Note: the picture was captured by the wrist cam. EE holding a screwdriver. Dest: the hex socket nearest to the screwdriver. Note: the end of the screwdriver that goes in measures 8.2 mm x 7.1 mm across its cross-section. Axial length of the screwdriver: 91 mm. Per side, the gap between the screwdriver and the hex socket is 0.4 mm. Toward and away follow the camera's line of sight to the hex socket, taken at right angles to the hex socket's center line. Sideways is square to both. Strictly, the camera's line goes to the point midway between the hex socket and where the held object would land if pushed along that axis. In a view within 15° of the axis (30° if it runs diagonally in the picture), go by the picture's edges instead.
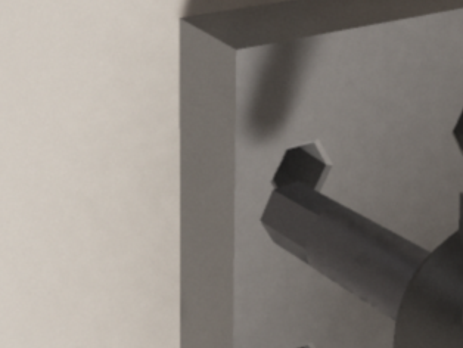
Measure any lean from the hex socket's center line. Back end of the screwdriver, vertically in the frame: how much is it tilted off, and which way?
4.6°, up
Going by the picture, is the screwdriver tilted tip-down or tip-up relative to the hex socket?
tip-down
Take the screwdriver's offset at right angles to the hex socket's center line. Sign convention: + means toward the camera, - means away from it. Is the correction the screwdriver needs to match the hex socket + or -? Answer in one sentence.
The correction is -.
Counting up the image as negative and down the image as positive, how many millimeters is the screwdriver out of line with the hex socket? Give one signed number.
+5.3 mm
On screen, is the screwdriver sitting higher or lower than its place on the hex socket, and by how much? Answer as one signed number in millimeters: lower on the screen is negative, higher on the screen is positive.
-5.3 mm
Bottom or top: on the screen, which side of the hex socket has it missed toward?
bottom
